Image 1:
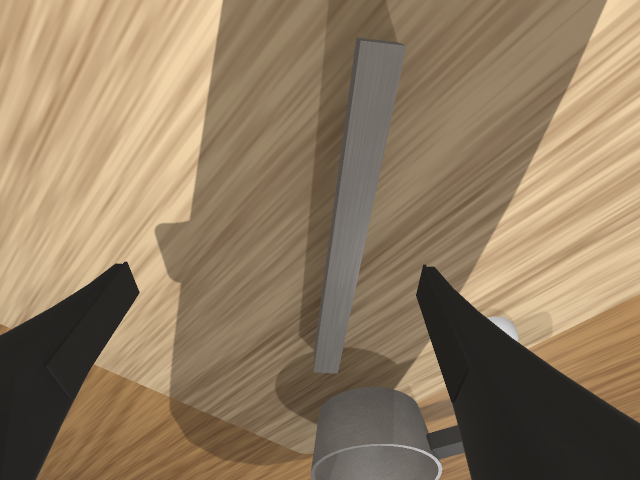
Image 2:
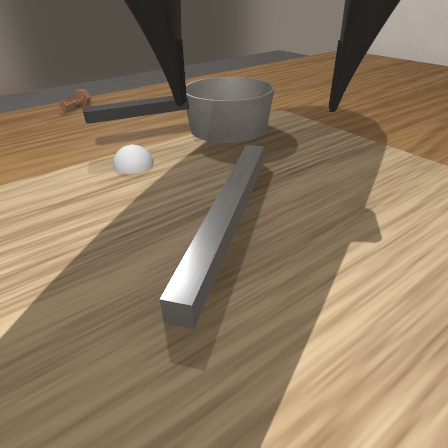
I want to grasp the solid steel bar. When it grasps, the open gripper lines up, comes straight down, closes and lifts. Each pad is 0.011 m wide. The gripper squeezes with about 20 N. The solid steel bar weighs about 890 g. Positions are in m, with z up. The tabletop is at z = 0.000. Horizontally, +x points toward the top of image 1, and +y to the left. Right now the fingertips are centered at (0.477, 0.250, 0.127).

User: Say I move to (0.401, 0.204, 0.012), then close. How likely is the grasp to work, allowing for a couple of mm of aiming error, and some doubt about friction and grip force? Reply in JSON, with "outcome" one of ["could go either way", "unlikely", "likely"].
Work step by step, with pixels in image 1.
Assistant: Open fingertips: (314, 252) and (427, 253)
Their height above the table: 0.012 m
Way in: clear.
The fingers overlap it by 0.010 m from their tips.
Width at the pads: 0.020 m
Once gripped, the pads press on it head-on.
Weight: about 890 g
Center of mass: (344, 250), 0.001 m horizontally from the middle of where it's gripped
The pads can hold that.
Answer: {"outcome": "likely"}
